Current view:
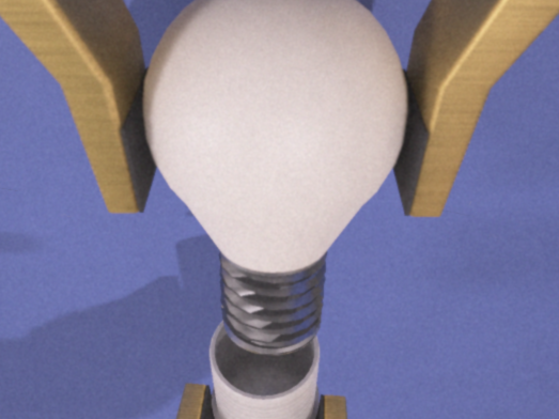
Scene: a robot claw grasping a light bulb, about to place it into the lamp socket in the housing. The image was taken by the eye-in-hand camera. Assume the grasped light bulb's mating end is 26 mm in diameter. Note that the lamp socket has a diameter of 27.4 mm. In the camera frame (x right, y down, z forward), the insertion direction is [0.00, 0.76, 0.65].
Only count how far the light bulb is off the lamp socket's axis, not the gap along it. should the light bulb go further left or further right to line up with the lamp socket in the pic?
further left
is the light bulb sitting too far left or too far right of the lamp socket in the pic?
too far right
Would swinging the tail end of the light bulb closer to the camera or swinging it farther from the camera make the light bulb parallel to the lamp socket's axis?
Closer
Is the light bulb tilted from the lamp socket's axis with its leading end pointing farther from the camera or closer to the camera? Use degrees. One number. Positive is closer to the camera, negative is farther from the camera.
12
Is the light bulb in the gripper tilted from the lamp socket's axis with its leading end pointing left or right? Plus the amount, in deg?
Left, 1°
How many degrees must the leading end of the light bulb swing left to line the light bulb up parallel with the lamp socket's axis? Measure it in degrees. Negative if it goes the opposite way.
-1
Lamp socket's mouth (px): (264, 347)
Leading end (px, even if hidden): (271, 319)
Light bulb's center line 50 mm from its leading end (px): (274, 143)
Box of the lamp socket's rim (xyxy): [214, 305, 314, 395]
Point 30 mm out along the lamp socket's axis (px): (263, 277)
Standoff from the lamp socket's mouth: 12.2 mm
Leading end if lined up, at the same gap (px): (264, 321)
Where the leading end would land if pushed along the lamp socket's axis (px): (271, 345)
